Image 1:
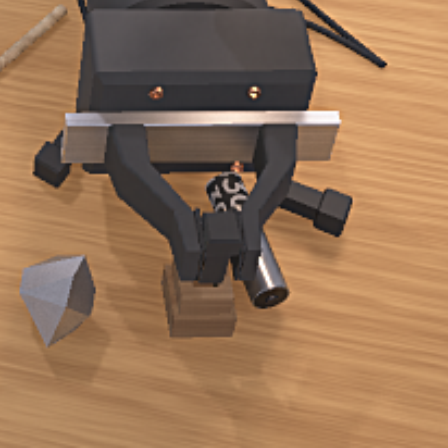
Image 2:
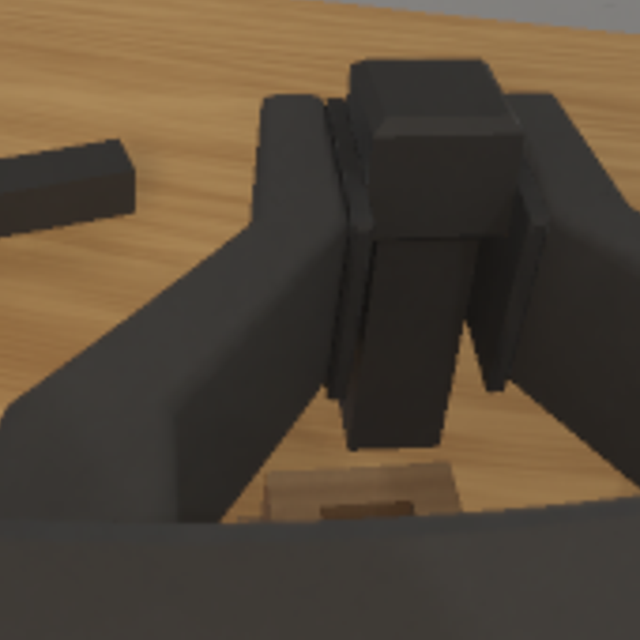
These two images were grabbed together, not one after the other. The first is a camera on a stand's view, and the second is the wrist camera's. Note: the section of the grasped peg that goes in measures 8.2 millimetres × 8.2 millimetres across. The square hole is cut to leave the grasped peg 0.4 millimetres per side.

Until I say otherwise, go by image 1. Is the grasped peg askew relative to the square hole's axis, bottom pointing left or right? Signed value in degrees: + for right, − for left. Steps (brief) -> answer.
Bottom at [208, 272]
30 mm back along its center line: [221, 232]
If it were straight, that would be at [220, 224]
The difference has a component of 2.9 px right
At about 3.1 px/mm, that's 2.9 / 3.1 = 0.9 mm
Its rear end leans asin(0.9 / 30) = 2° that way, so its bottom points left
So: -2

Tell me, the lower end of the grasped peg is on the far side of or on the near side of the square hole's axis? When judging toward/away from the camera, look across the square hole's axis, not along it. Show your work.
Image 1: bottom at [208, 272], square hole at [203, 275]
Image 2: bottom at [386, 418], square hole at [373, 540]
Let g be the gap along the axis, d the offset away from image 1's camera, and s the offset to the right in image 1
s ≈ 1.4 mm
In image 1 it looks 1.5 mm out along the axis: 0.54 g + 0.84 d = 1.5
In image 2 it looks 11.2 mm out along the axis: 0.59 g - 0.8 d + 0.02 s = 11.2
Solving: g = 11.4 mm, d = -5.5 mm
So: near side

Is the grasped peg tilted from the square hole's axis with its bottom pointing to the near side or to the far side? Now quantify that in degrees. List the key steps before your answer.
If it were straight, the grasped peg would be seen about 33° from end-on
It's seen about 27° from end-on
Its rear end leans 33 - 27 = 6° to the near side, so its bottom points to the far side
So: 6° to the far side

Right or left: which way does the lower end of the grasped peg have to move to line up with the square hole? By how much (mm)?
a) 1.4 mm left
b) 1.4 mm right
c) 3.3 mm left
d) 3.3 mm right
a

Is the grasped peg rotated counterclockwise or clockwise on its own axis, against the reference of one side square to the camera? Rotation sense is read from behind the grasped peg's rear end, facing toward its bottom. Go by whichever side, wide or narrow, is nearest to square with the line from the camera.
counterclockwise

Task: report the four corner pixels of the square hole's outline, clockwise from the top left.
[189, 264], [214, 264], [218, 286], [193, 287]

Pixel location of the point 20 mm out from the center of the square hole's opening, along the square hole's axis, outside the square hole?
[210, 244]

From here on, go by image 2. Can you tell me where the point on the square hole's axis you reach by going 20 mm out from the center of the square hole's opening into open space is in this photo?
[405, 401]

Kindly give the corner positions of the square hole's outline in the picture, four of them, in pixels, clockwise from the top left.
[319, 506], [412, 500], [428, 575], [331, 582]

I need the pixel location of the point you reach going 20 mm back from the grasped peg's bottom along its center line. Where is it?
[415, 239]

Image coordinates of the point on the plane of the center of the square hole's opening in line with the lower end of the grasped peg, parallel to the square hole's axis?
[370, 494]

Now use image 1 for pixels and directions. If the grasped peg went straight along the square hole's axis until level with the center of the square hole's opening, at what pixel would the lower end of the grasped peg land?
[204, 290]

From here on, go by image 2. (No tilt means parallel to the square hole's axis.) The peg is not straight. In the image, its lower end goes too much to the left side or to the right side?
right

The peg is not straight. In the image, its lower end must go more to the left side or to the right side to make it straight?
left
